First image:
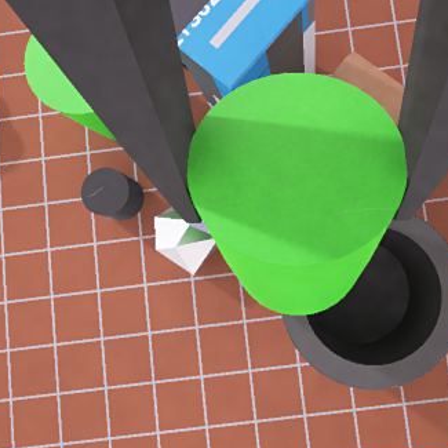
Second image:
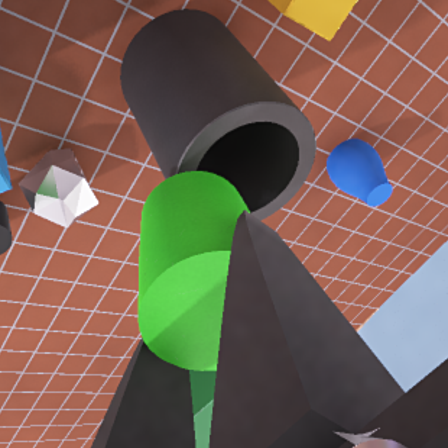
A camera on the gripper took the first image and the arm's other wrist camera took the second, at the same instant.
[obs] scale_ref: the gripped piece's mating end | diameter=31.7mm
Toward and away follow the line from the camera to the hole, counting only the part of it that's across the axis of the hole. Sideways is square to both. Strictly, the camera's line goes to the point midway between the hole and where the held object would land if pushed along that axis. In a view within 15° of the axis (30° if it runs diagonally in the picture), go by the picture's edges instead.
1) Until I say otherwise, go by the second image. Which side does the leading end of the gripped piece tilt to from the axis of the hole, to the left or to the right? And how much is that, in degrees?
Right, 5.8°
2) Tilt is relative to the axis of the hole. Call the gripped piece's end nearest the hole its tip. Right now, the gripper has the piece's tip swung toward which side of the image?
Right
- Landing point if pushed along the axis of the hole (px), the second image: (186, 205)
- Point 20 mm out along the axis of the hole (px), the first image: (383, 297)
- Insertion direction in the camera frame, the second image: [-0.35, -0.70, 0.63]
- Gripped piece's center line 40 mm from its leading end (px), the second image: (216, 313)
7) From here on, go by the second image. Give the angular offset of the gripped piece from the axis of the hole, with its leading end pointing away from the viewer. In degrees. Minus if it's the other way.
15.9
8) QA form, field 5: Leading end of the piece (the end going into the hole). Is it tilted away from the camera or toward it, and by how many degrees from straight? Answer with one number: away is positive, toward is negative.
15.9°
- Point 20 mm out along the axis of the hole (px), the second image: (278, 218)
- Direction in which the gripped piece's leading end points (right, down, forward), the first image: [0.01, 0.40, 0.92]
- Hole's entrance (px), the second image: (247, 172)
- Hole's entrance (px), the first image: (372, 294)
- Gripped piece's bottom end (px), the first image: (297, 252)
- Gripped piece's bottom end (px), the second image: (193, 218)
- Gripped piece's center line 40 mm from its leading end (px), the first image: (296, 163)
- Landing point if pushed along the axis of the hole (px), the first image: (298, 253)
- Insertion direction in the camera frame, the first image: [0.04, 0.12, 0.99]
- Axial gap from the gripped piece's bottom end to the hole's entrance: 5.6 mm
